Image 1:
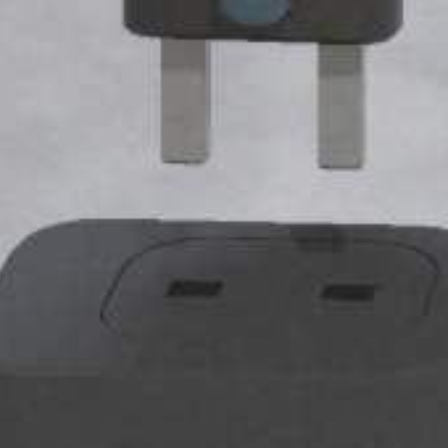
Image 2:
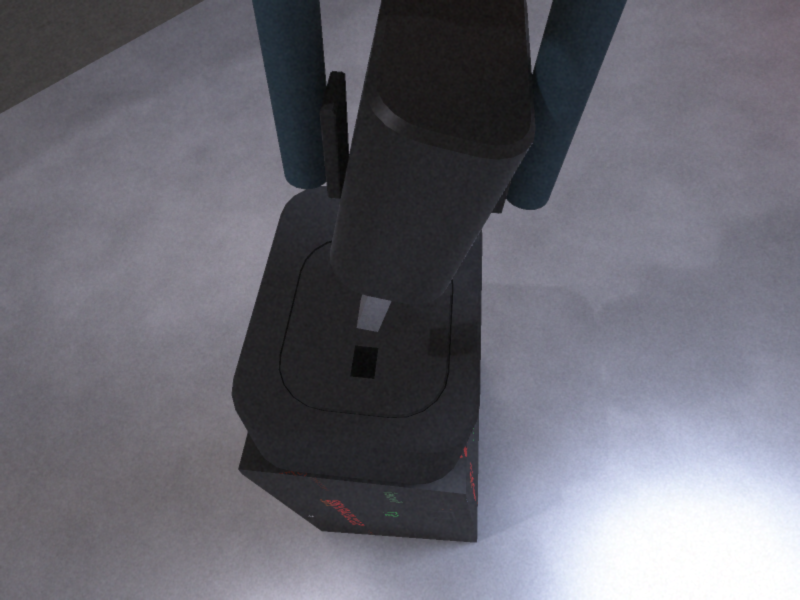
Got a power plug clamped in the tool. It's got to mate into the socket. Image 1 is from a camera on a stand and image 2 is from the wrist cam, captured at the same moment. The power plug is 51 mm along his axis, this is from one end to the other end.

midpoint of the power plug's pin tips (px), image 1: [263, 164]
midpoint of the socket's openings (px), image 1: [271, 290]
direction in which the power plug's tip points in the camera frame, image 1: [-0.03, 0.98, 0.22]
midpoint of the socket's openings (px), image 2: [370, 318]
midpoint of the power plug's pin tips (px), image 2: [375, 268]
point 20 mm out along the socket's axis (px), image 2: [370, 266]
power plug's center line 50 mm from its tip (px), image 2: [455, 41]
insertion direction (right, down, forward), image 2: [-0.04, 0.54, 0.84]
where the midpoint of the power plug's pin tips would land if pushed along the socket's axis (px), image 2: [375, 317]
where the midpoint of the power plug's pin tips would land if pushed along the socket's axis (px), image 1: [270, 287]
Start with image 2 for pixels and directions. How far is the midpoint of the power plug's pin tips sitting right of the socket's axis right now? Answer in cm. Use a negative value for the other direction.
0.1
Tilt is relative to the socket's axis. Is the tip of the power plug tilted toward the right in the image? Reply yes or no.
no
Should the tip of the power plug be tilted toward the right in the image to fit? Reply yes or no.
yes
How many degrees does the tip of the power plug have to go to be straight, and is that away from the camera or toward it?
2°, toward the camera
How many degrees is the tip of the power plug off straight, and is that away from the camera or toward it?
2°, away from the camera
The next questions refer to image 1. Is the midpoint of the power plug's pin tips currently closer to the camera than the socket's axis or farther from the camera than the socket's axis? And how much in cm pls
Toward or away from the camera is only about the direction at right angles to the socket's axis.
farther, 0.1 cm
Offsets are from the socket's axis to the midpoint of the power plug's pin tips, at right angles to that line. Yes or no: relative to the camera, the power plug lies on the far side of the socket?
Yes
